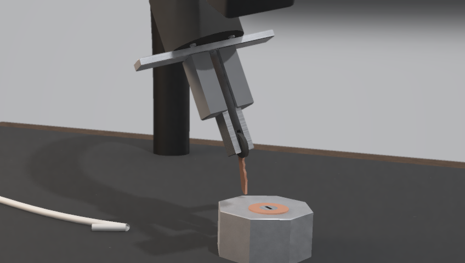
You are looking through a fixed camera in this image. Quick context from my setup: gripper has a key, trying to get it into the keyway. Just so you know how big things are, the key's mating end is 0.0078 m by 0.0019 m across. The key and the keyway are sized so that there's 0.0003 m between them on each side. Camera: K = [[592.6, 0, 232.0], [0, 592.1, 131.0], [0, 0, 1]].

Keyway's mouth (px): (268, 207)
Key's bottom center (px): (245, 193)
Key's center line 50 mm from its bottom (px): (239, 136)
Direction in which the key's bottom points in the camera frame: [0.10, 0.93, 0.35]
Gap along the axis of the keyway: 2.3 mm
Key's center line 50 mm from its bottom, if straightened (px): (247, 132)
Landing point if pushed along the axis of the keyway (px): (245, 196)
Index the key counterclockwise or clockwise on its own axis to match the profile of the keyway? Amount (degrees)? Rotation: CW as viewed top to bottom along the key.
Unclear from this view: probably between 11.0° clockwise and 37.0° counterclockwise. I'd look again from closer, or from another side.
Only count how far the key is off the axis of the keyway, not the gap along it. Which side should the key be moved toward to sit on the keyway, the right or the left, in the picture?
right
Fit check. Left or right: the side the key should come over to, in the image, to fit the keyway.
Right
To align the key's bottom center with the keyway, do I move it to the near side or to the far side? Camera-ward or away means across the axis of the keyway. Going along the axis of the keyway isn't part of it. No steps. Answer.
Near side
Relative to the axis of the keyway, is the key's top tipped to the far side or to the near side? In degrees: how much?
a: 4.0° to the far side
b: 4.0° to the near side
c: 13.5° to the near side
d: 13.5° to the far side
c
